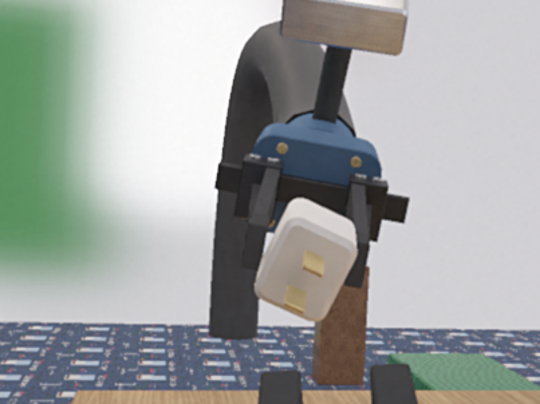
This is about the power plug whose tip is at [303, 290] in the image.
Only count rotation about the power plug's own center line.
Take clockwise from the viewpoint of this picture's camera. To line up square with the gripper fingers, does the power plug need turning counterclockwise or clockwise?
counterclockwise
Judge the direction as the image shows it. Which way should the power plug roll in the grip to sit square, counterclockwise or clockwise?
counterclockwise
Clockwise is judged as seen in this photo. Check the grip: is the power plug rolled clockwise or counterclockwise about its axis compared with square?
clockwise
